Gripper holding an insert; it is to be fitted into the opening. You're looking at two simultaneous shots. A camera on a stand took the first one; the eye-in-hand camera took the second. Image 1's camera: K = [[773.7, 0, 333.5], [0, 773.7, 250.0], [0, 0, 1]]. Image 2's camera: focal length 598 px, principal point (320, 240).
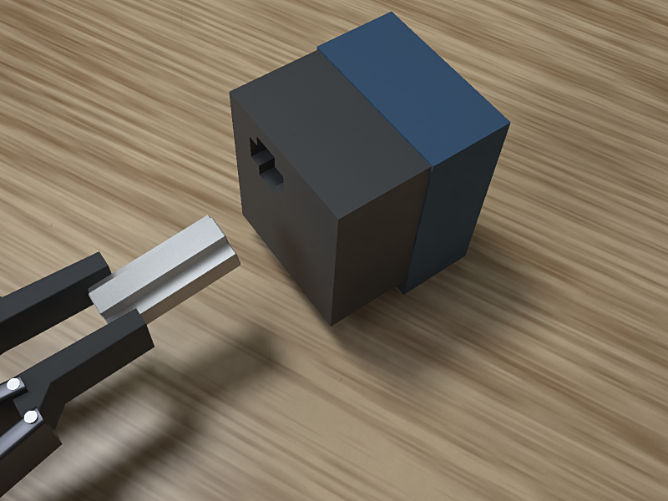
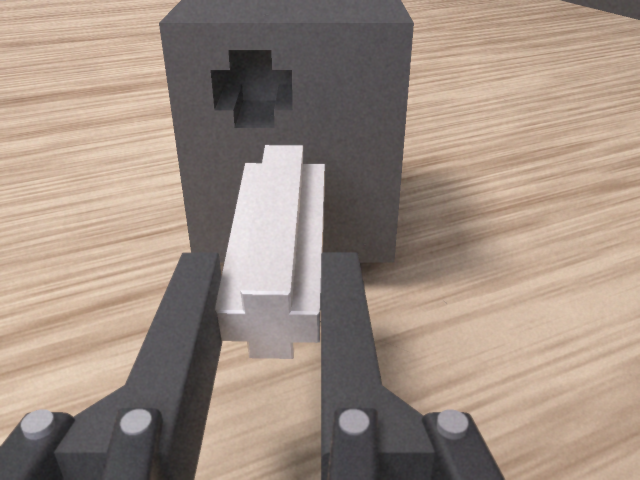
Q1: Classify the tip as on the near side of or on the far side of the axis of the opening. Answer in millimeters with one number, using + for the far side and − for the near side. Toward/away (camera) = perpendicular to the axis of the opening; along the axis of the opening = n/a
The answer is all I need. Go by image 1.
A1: 7.7
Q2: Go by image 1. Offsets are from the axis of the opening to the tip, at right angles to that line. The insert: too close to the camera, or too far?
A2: Too far
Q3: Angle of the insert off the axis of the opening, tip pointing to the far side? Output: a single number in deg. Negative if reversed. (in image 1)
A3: -8
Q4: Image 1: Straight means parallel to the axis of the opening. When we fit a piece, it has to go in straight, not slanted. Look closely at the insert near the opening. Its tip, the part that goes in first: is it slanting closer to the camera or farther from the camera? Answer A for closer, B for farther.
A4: A
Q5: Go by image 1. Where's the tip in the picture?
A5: (225, 239)
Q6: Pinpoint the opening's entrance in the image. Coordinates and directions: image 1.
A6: (266, 166)
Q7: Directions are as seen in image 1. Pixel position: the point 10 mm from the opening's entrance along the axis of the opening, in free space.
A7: (246, 176)
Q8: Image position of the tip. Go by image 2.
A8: (285, 177)
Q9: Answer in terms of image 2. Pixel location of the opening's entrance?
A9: (252, 90)
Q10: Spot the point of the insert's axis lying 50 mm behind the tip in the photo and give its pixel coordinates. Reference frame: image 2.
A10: (271, 302)
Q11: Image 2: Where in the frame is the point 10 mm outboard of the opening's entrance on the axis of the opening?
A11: (249, 101)
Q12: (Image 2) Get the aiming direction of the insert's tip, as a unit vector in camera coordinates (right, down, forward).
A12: [0.02, -0.66, 0.75]
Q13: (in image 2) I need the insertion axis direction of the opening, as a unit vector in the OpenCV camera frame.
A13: [0.00, -0.54, 0.84]
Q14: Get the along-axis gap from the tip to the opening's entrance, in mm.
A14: 29.0 mm
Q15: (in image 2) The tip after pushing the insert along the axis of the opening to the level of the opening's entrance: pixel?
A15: (289, 138)
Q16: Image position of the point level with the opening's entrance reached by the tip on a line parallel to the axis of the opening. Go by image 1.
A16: (282, 207)
